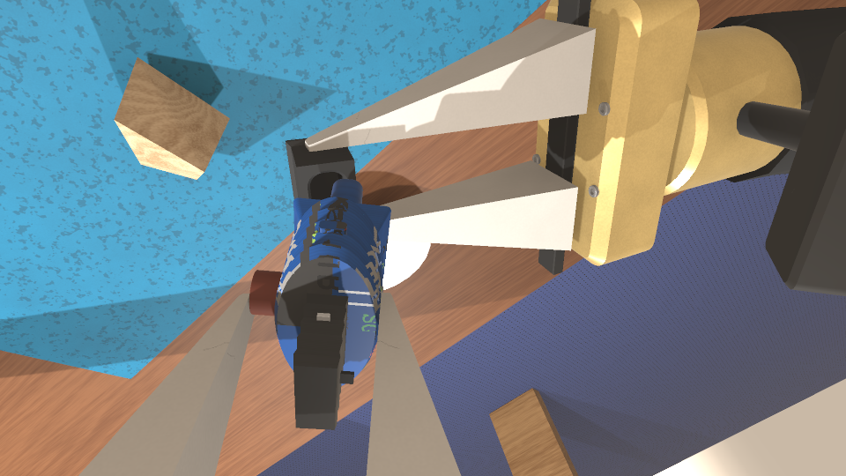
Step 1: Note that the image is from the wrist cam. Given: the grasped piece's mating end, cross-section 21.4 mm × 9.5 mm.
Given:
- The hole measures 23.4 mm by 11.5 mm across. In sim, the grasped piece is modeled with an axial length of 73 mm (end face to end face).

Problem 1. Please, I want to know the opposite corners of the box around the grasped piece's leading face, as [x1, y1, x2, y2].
[332, 178, 362, 229]
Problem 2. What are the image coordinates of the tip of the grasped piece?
[347, 205]
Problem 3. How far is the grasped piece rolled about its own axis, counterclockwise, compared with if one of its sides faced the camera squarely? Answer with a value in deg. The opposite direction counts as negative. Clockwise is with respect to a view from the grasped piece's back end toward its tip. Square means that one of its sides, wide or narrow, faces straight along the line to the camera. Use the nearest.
5
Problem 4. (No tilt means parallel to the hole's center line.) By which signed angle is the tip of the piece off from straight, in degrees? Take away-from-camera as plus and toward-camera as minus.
-6°
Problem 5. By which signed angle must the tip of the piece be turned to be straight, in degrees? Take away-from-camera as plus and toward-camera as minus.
+6°
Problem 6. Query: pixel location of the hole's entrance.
[330, 206]
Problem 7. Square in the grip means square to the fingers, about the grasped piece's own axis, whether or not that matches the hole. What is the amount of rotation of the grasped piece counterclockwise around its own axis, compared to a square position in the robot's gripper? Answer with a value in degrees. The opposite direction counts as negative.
-7
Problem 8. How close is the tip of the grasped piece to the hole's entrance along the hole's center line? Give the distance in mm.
2.9 mm
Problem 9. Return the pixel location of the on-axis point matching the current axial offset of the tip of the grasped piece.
[332, 210]
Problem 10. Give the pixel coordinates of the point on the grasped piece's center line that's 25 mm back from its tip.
[339, 255]
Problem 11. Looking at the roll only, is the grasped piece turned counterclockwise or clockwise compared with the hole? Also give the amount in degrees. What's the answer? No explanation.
7° clockwise
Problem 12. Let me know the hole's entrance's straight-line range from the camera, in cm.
17.7 cm
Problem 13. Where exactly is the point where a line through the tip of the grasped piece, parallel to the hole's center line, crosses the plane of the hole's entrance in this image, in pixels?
[345, 201]
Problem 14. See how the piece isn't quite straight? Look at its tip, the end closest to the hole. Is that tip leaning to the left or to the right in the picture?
Right
